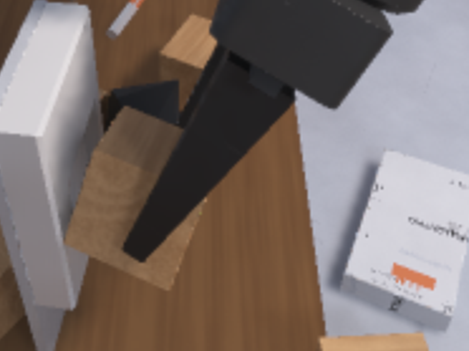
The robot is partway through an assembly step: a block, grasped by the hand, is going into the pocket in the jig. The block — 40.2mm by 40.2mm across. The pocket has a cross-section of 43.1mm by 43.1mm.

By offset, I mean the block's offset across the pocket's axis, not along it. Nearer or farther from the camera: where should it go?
farther
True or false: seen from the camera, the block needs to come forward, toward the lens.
False
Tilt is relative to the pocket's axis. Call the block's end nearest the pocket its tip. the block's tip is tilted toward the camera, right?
yes
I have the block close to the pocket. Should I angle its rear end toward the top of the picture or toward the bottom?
Top
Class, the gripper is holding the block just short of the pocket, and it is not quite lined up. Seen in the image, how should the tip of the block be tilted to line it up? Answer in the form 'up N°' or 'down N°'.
down 16°
